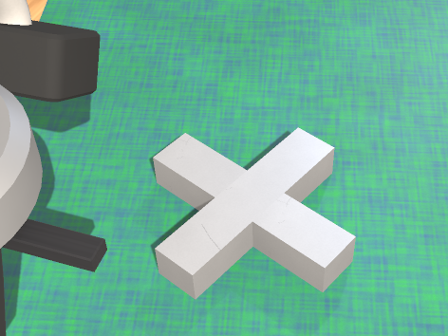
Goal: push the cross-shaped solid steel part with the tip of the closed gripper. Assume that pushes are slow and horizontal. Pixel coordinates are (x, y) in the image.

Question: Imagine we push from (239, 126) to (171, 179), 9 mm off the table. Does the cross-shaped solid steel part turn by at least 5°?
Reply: Yes.
